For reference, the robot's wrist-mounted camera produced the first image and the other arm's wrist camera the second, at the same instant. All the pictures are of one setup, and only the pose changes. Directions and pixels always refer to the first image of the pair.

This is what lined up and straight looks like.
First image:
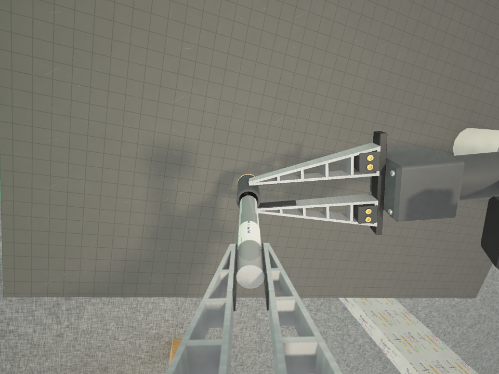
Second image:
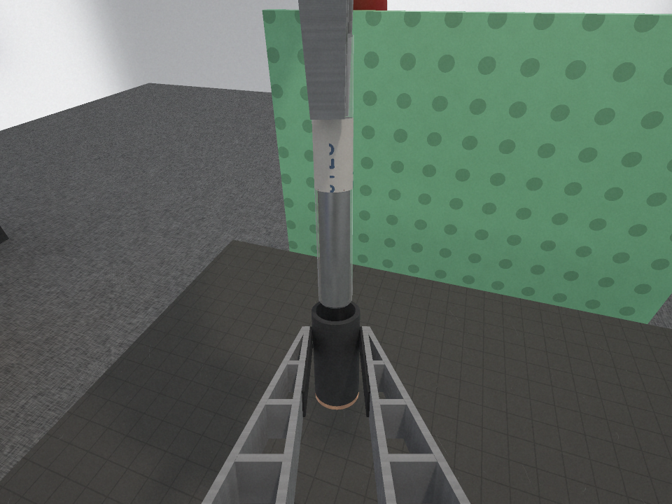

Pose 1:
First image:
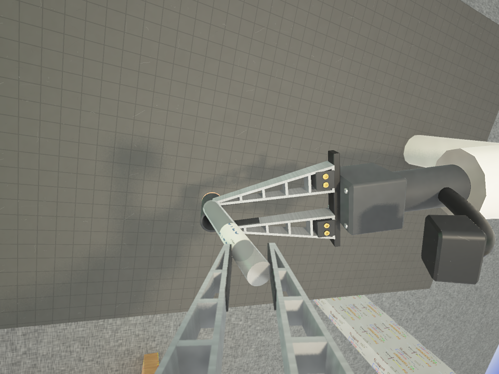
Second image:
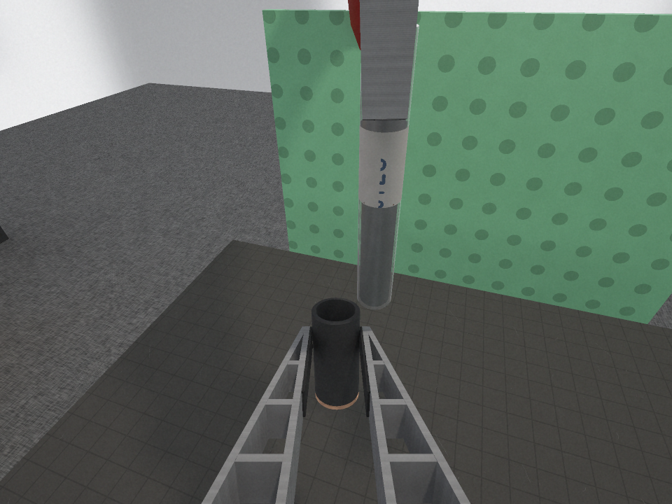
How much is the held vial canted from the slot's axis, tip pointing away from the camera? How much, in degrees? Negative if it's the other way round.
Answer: 2
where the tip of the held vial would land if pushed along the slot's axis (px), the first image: (211, 204)
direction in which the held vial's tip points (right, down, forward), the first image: [-0.38, -0.28, 0.88]

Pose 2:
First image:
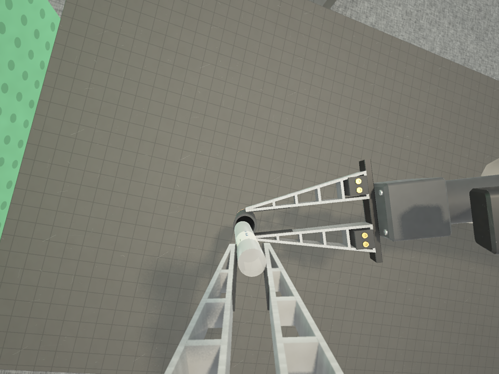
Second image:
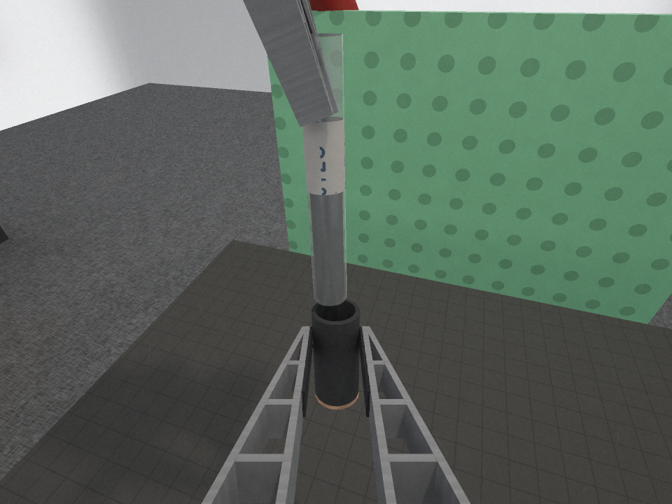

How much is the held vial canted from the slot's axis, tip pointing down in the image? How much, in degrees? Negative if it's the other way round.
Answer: 0
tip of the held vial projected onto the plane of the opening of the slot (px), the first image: (242, 228)
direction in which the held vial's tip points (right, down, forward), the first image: [-0.08, -0.01, 1.00]
